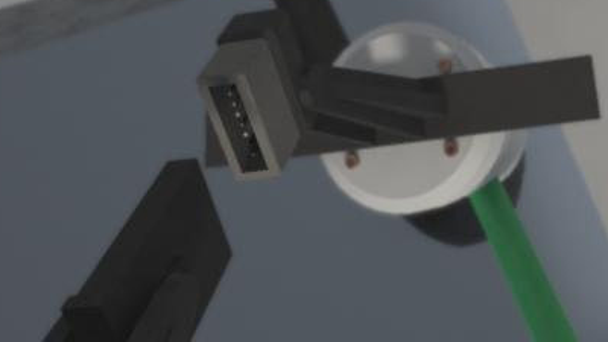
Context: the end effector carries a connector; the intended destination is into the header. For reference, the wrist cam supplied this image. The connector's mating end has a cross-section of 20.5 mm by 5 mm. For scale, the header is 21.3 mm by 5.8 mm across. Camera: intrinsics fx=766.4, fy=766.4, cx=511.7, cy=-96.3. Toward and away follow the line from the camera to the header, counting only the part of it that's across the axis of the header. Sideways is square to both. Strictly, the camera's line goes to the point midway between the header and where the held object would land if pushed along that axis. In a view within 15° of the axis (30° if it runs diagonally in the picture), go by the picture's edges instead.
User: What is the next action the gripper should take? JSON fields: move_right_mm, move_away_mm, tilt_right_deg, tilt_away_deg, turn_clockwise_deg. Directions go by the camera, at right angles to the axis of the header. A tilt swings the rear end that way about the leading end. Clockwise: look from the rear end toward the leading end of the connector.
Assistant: {"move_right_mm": -1.3, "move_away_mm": 6.3, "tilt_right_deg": 0, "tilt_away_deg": 0, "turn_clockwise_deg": -2}
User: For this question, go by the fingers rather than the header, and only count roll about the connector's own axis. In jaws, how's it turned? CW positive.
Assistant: -10°
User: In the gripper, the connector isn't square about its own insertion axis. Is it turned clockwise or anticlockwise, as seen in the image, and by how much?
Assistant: anticlockwise, 10°
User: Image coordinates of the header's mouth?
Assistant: (238,129)
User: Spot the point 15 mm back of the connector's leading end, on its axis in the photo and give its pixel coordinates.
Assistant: (159,282)
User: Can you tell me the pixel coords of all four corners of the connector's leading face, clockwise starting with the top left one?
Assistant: (168,159), (197,156), (233,253), (205,255)
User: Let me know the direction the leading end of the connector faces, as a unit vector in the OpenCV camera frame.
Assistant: [0.05, -0.37, 0.93]
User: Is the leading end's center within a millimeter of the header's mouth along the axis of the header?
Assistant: no
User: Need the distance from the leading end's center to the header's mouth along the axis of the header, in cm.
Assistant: 2.6
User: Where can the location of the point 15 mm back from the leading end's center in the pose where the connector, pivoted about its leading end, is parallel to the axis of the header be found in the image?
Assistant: (159,282)
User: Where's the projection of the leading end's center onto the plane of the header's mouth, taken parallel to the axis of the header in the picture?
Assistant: (257,110)
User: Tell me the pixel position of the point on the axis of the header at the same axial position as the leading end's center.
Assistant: (180,228)
